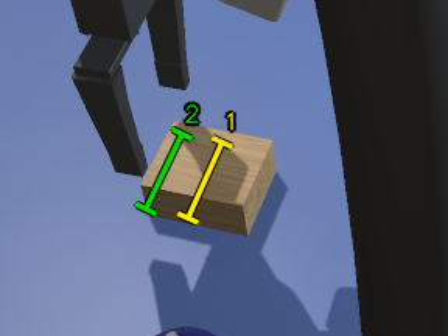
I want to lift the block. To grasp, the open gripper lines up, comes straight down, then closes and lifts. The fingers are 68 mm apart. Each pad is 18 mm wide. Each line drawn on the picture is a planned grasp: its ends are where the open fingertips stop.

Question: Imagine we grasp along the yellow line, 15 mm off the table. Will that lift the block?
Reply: Yes.
